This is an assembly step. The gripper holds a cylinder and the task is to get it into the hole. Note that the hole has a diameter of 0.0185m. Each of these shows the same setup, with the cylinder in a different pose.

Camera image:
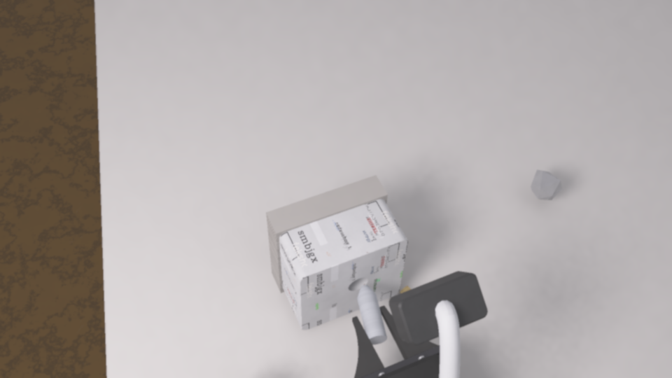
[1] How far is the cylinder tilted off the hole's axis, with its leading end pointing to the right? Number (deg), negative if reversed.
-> +13

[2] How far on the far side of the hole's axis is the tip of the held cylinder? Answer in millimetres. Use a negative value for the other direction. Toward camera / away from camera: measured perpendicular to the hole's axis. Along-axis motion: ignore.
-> -1

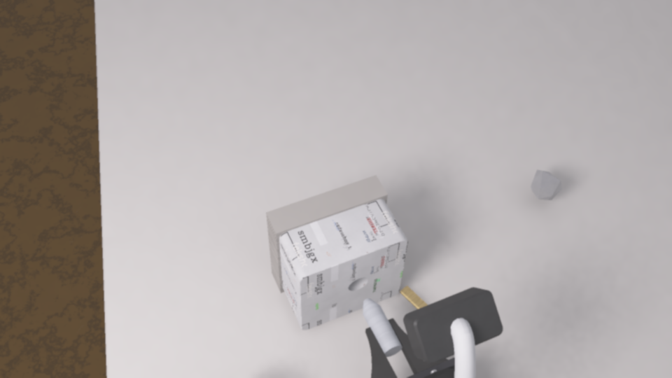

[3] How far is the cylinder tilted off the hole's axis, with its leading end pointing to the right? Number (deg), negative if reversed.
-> 0

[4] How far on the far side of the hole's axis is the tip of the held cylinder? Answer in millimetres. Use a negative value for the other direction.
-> 0

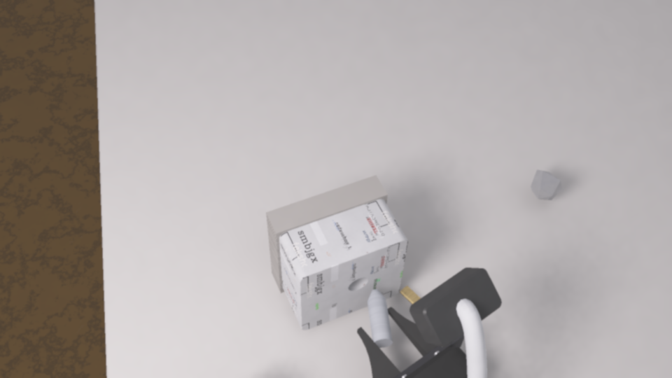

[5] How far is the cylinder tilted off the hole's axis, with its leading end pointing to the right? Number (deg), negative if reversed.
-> +17

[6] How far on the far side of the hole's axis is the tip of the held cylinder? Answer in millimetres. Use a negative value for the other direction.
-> +22

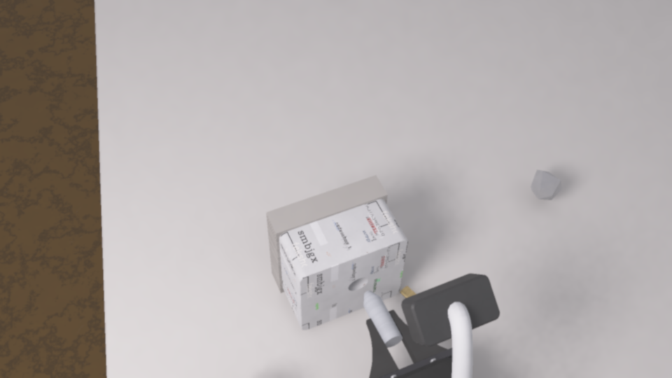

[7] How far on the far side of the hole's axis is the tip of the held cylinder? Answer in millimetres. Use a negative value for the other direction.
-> +4

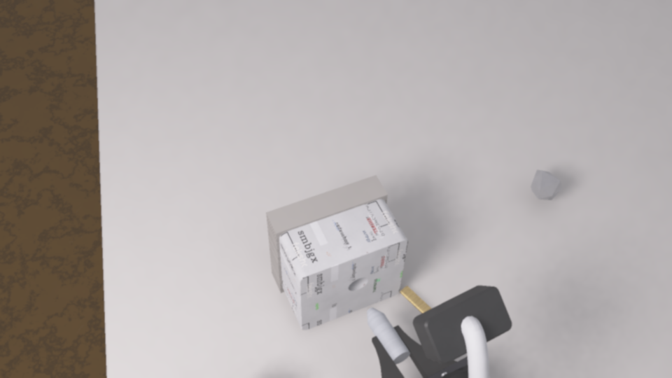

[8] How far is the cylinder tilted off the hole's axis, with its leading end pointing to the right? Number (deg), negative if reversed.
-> -5

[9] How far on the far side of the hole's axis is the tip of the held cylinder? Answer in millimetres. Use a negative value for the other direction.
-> +5

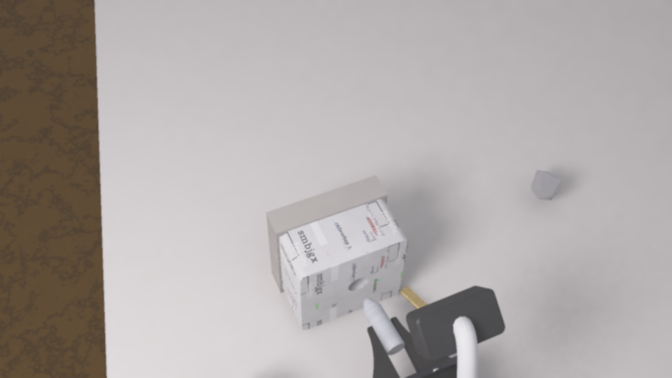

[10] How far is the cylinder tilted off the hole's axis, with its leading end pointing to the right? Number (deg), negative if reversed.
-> -4

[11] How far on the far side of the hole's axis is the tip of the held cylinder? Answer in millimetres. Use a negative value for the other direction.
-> +2

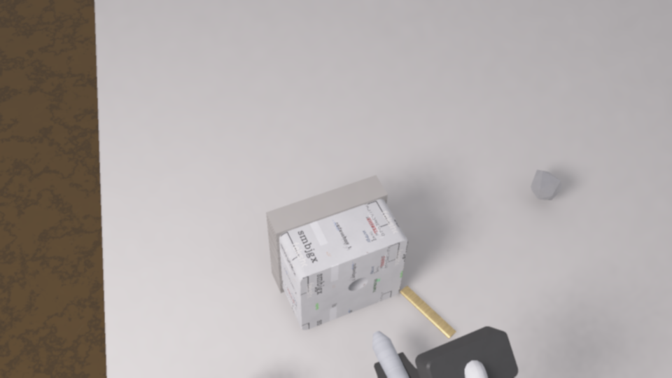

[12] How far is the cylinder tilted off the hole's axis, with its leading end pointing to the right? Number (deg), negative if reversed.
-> +2

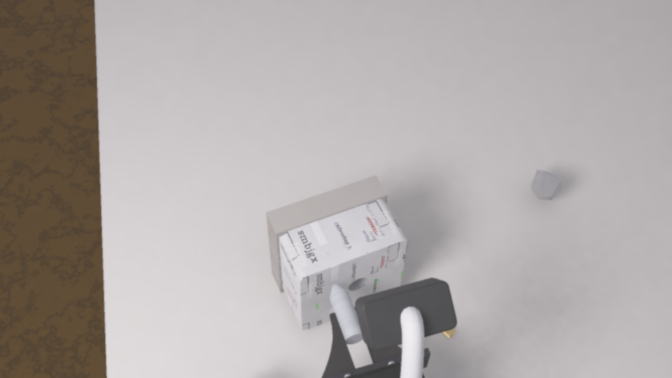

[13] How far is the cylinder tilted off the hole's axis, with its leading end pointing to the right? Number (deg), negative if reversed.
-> +6

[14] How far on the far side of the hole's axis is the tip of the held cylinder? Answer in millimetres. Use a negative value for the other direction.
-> -25
